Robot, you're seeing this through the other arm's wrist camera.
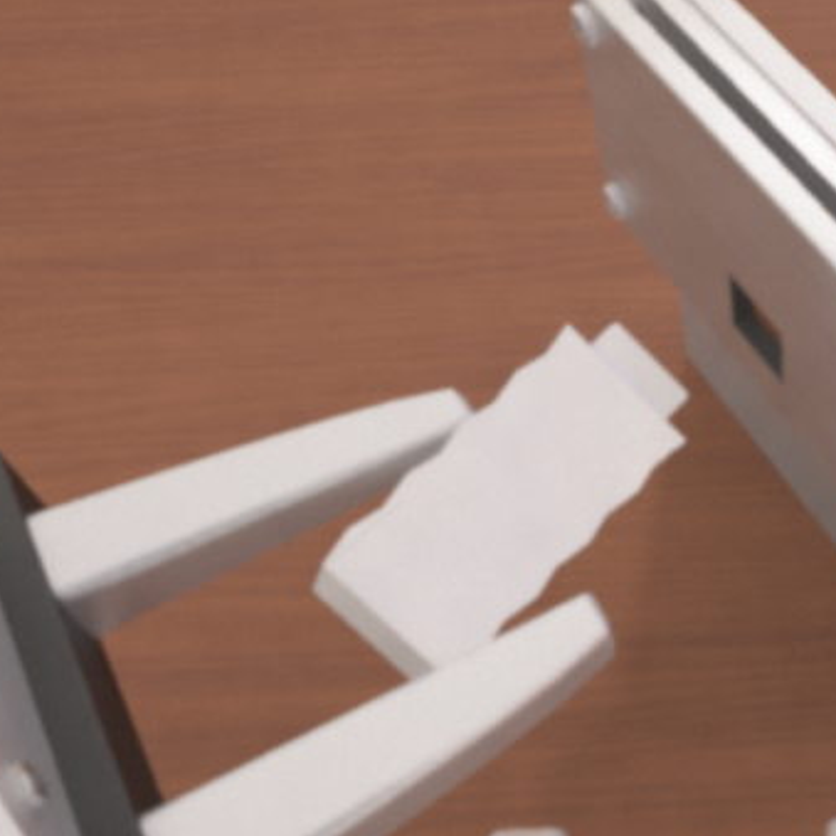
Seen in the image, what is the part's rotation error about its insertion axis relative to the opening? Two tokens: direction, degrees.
clockwise 32

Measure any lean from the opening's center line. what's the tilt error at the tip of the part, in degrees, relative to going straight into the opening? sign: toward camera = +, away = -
-13°

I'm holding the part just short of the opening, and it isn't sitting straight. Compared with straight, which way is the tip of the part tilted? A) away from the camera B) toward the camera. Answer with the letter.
A

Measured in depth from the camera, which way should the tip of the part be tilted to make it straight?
Toward the camera

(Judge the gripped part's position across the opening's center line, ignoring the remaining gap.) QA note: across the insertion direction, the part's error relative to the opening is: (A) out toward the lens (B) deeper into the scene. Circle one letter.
A

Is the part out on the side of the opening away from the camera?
No

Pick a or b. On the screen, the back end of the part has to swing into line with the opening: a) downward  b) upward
b

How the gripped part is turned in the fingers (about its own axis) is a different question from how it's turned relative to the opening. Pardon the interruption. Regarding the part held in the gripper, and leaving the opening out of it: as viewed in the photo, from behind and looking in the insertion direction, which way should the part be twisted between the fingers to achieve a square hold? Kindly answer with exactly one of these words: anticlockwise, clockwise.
anticlockwise

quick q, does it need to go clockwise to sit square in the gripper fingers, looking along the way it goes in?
no

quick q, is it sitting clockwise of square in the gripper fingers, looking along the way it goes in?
yes

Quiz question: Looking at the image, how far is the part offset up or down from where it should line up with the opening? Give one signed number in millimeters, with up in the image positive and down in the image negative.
+2 mm

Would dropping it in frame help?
Yes
